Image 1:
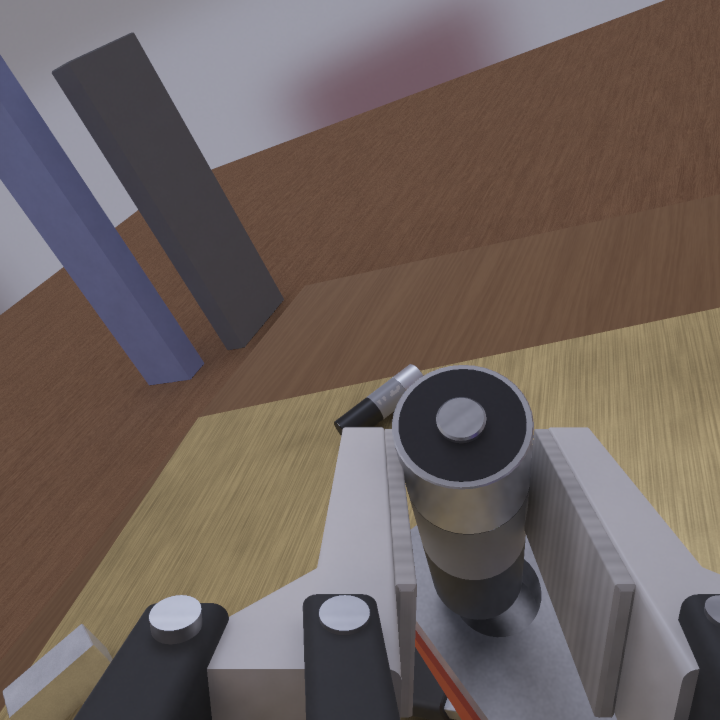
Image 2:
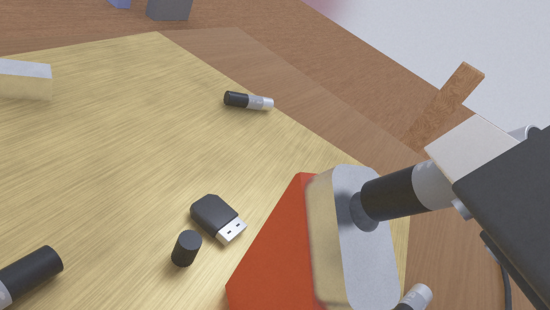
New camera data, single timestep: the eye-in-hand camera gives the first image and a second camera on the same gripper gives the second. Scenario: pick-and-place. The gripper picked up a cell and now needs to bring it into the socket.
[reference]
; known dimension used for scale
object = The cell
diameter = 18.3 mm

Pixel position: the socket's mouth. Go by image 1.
(496, 590)
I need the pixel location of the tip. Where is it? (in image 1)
(476, 574)
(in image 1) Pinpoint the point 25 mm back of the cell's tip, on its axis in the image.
(472, 531)
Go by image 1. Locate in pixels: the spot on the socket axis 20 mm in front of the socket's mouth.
(495, 561)
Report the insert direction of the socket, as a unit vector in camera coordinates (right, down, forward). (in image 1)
[0.17, 0.55, 0.82]
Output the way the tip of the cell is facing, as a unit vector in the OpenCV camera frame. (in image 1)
[0.17, 0.55, 0.82]
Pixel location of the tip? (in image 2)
(375, 200)
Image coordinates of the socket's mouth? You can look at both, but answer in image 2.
(364, 211)
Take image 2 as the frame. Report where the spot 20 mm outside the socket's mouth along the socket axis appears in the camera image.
(399, 202)
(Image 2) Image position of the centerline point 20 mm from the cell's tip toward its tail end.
(412, 190)
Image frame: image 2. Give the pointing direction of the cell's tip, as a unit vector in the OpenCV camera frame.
[-0.50, 0.31, 0.81]
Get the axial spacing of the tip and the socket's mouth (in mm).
9.5
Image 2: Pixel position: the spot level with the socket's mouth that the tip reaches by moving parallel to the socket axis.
(360, 205)
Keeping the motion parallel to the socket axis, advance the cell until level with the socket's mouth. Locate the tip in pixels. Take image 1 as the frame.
(478, 587)
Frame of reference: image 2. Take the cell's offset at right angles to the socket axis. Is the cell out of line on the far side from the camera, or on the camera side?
On the camera side, 1.8 mm.
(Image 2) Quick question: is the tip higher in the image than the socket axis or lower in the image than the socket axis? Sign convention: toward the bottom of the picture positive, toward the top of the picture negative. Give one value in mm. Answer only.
-3.3
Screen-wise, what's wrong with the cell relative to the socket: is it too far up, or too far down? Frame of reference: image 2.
It's too far up on the screen.
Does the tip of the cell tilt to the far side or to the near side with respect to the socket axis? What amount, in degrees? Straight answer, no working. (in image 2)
0 degrees
